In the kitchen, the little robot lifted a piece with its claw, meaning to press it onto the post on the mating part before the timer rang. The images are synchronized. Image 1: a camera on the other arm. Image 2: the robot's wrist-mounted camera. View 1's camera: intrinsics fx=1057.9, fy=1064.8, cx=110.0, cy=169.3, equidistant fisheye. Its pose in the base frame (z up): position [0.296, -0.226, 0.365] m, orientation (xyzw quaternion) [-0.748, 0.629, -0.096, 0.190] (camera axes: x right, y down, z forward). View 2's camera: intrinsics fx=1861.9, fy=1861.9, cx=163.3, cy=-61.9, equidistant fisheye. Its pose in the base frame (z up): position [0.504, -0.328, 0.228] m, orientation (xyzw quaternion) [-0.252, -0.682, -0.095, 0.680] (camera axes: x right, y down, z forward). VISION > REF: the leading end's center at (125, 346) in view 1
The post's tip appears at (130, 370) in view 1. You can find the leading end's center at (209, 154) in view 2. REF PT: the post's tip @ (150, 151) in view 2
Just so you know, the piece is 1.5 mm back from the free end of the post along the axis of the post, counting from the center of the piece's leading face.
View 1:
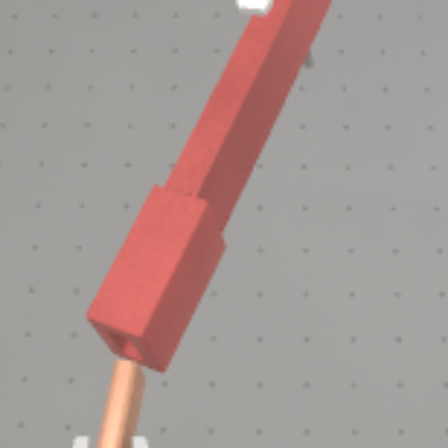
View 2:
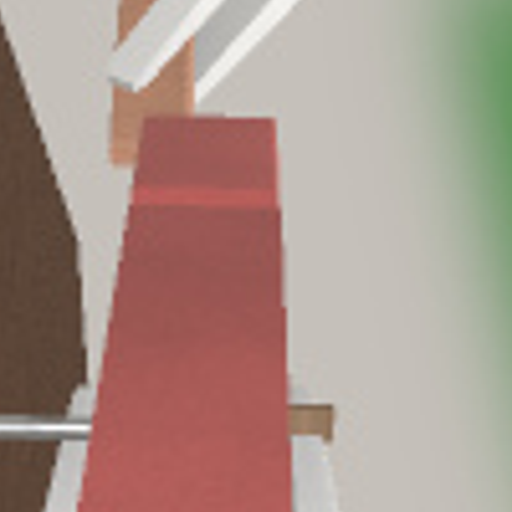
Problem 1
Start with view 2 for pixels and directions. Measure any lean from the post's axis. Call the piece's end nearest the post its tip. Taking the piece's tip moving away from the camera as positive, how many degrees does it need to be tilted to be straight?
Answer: -15°
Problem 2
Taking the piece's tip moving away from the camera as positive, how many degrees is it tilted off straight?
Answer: 15°
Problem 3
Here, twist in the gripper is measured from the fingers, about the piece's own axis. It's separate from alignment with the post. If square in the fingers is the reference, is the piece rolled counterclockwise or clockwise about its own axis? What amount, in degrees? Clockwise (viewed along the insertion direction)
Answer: 0°
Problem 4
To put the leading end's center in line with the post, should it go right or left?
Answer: left
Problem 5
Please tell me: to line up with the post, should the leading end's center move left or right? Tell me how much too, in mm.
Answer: left, 7 mm
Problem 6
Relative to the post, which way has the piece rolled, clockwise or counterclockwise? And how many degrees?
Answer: clockwise, 7°
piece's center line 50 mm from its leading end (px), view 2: (197, 349)
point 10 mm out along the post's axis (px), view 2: (148, 204)
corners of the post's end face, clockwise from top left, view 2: (107, 142), (190, 134), (194, 160), (111, 168)
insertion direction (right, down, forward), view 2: [0.02, -0.49, 0.87]
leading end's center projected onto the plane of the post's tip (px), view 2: (209, 146)
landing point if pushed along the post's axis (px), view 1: (123, 356)
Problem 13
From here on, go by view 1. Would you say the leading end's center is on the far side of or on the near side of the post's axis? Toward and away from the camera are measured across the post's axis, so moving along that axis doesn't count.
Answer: near side
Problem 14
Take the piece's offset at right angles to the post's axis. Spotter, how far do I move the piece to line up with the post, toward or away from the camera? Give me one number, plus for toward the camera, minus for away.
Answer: -7 mm
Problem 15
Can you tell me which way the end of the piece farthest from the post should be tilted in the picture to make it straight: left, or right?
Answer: Left
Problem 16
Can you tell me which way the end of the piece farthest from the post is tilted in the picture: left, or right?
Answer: Right
